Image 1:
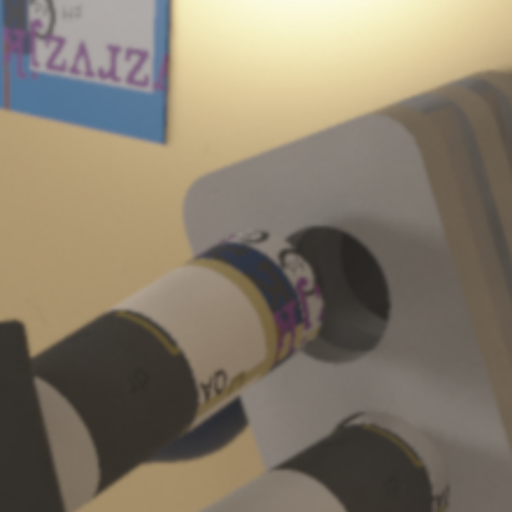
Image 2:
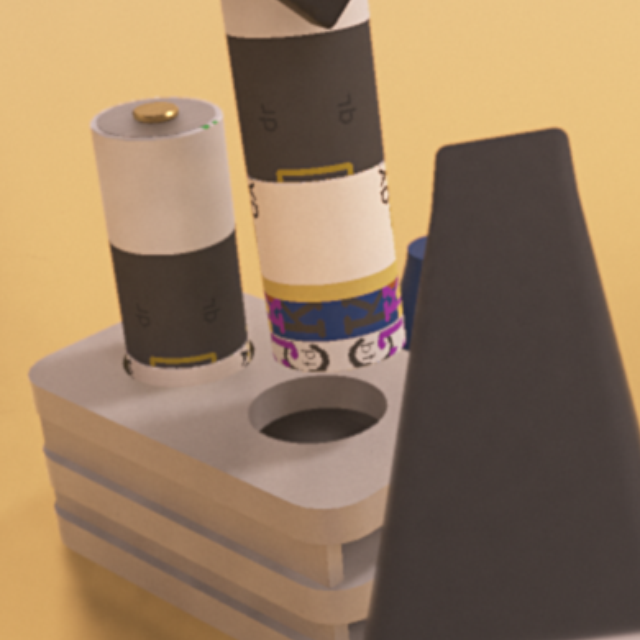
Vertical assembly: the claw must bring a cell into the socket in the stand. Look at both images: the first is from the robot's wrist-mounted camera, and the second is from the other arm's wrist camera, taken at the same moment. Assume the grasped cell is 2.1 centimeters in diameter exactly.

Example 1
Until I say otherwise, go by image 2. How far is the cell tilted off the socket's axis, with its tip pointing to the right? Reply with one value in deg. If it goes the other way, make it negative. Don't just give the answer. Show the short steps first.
Tip at x=339, y=348
50 mm back along its center line: x=297, y=27
If it were straight, that would be at x=314, y=35
The difference has a component of 15.5 px to the left
At about 6.99 px/mm, that's 15.5 / 6.99 = 2.2 mm
Its back end leans asin(2.2 / 50) = 3° that way, so its tip points to the right
So: +3
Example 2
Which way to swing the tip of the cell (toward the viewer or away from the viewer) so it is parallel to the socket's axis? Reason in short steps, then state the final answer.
If it were straight, the cell would be seen about 63° from end-on
It's seen about 70° from end-on
Its back end leans 70 - 63 = 7° away from the viewer, so its tip points toward the viewer
So: away
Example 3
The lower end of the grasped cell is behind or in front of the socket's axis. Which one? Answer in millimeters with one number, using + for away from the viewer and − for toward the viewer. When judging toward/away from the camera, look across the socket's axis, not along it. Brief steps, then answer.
Image 2: tip at x=339, y=348, socket at x=317, y=408
Image 1: tip at x=265, y=292, socket at x=326, y=295
Let g be the gap along the axis, d the offset away from image 2's camera, and s the offset to the right in image 2
s ≈ 4.3 mm
In image 2 it looks 9.0 mm out along the axis: 0.87 g + 0.49 d = 9.0
In image 1 it looks -4.6 mm across the axis (down is positive): 0.59 d - 0.81 s = -4.6
Solving: g = 11.4 mm, d = -1.9 mm
So: -1.9
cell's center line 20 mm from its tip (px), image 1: x=183, y=347
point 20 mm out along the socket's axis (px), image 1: x=249, y=333
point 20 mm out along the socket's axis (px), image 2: x=307, y=296
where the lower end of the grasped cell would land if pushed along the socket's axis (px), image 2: x=344, y=411
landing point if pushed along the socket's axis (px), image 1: x=309, y=272
